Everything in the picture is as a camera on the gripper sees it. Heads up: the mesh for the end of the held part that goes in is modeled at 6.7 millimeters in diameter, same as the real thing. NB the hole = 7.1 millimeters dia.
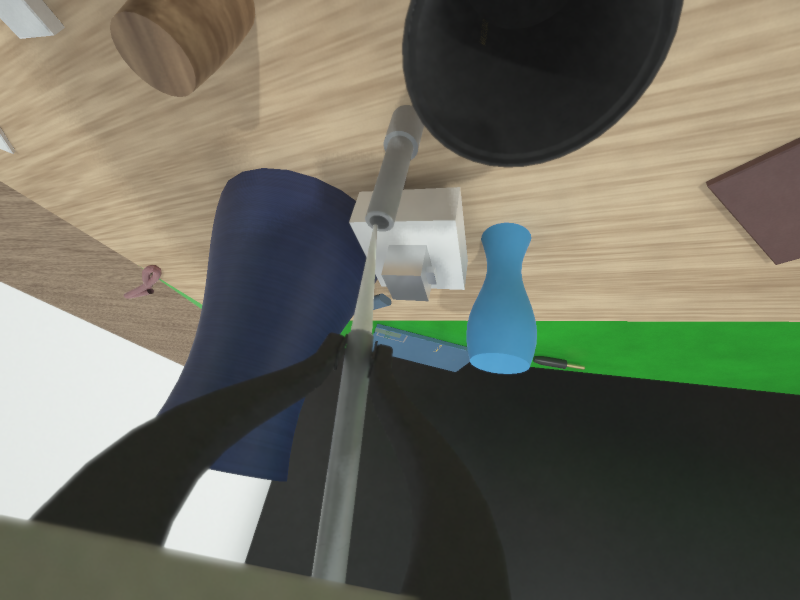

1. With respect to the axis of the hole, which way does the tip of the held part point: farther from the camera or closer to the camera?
closer
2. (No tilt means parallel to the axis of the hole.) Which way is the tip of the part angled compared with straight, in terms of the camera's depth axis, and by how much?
Toward the camera, 4.0°
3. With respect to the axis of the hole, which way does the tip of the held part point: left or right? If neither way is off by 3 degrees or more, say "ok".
left
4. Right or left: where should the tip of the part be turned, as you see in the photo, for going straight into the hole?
right
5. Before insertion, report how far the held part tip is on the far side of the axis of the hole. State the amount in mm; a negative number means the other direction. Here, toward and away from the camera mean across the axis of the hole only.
1.2
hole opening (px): [379, 222]
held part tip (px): [375, 225]
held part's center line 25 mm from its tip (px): [367, 288]
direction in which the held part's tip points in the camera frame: [0.08, -0.92, 0.39]
